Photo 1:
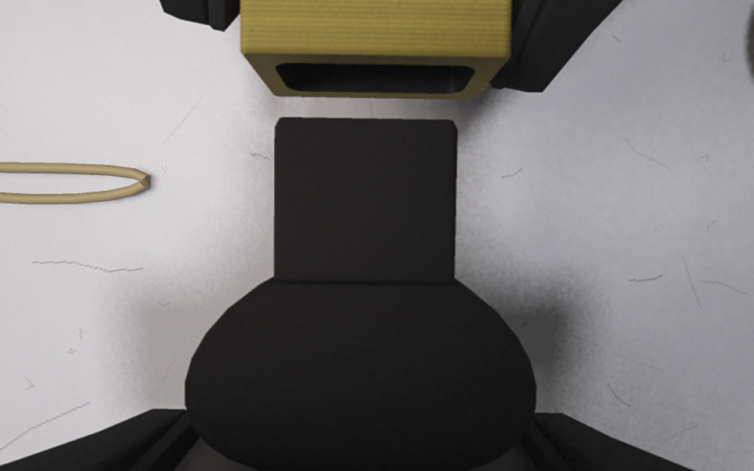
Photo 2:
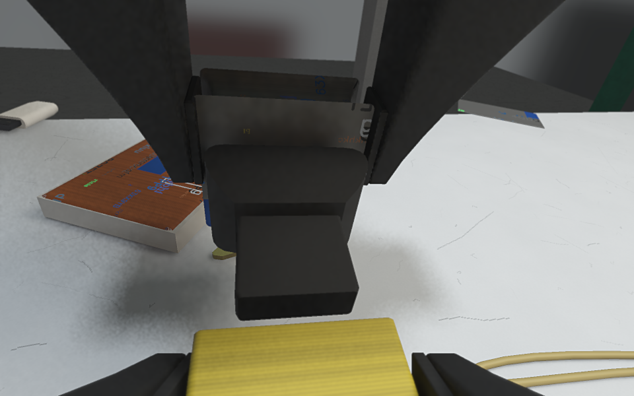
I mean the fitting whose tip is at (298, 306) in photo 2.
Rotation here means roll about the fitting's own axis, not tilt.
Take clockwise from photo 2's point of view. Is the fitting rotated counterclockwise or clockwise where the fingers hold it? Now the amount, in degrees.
0°
